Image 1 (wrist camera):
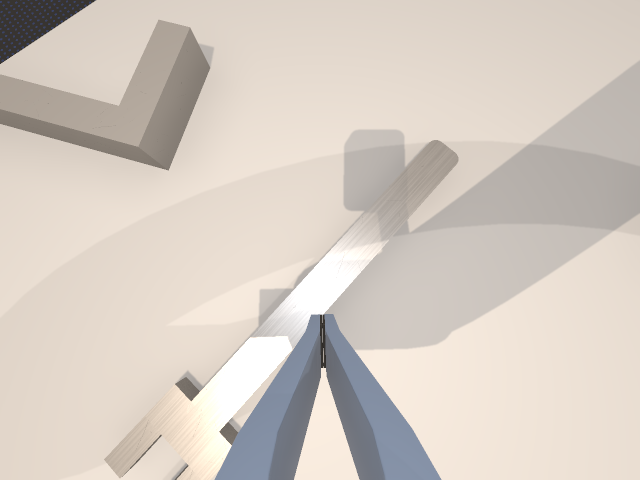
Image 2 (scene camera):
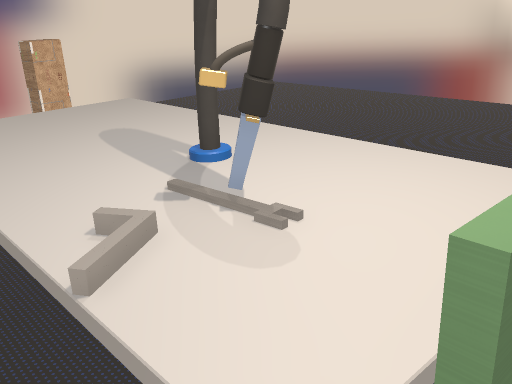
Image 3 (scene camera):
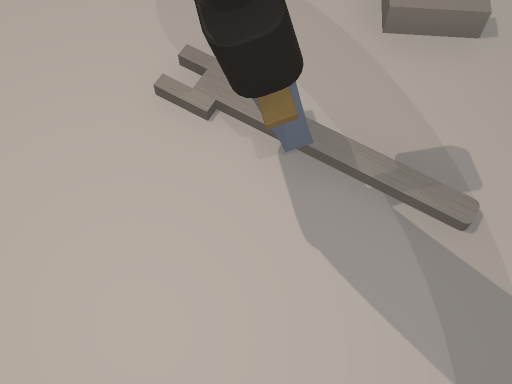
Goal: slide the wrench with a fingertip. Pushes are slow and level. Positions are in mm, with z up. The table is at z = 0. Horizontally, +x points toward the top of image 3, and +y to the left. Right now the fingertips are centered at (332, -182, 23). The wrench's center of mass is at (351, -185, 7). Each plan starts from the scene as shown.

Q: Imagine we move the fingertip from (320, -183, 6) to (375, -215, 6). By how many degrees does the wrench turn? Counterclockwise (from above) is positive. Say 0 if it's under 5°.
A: 26

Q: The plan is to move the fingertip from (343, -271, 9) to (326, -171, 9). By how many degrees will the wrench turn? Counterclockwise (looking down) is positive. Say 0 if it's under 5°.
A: -26

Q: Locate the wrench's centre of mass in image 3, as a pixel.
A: (299, 132)

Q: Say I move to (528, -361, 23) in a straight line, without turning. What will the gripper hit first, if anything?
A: The L-shaped solid steel piece

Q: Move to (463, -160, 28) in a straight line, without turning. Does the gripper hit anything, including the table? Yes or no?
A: No

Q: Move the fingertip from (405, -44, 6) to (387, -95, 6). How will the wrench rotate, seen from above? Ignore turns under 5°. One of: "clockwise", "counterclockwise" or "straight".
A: straight

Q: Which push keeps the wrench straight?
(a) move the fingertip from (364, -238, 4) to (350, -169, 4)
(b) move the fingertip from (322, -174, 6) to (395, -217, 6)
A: (a)

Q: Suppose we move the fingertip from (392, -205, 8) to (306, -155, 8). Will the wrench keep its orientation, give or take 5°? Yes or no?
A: No

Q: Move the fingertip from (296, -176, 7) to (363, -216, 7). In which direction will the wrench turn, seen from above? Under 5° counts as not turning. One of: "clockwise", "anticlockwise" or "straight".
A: anticlockwise

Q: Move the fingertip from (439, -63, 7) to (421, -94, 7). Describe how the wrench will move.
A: It slides along with almost no turn.
